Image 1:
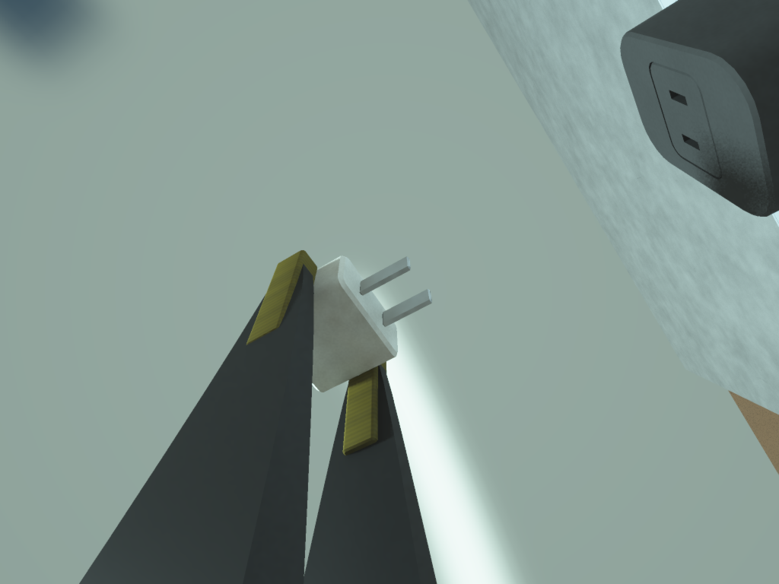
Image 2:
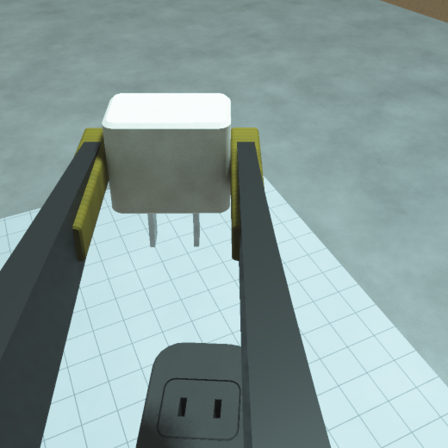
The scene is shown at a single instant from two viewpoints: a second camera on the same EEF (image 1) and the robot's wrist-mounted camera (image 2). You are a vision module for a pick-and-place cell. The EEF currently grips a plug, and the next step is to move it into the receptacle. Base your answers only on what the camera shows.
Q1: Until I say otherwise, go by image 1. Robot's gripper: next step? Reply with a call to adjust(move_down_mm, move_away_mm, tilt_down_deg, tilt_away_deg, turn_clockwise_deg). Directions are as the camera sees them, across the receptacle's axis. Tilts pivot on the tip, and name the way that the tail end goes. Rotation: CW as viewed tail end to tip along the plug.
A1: adjust(-2.7, -3.6, 1, 0, 4)

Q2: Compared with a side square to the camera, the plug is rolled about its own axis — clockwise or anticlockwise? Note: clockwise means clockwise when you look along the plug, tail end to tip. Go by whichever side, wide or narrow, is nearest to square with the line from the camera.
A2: clockwise
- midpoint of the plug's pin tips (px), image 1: [420, 279]
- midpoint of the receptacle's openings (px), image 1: [684, 120]
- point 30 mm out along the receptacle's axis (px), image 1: [570, 184]
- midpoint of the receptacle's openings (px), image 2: [199, 407]
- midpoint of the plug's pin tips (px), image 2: [175, 240]
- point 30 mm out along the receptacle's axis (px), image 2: [196, 352]
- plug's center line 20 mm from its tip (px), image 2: [172, 185]
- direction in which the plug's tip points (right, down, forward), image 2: [-0.01, 0.87, 0.50]
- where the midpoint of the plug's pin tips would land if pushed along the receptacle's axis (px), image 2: [189, 402]
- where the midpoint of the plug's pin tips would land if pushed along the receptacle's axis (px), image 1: [684, 132]

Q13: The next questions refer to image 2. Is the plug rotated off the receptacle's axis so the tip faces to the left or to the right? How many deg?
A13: 1° left

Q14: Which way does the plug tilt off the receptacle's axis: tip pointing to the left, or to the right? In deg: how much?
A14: 1° left
